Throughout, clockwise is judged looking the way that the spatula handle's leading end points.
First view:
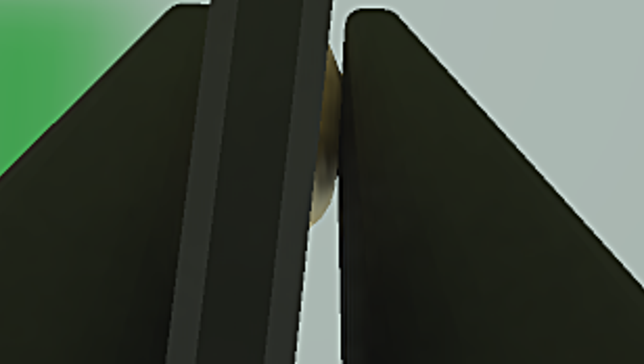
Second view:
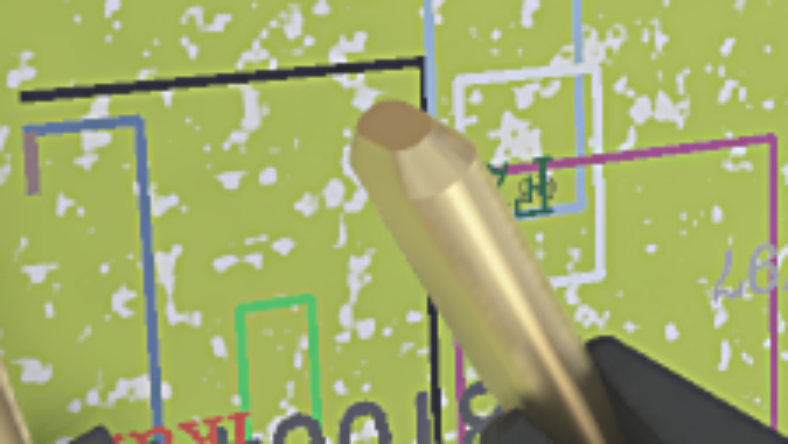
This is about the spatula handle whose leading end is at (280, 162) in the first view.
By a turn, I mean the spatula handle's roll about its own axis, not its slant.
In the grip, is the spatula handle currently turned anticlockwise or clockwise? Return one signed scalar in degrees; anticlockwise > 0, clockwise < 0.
-5
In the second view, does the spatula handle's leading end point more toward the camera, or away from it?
Toward
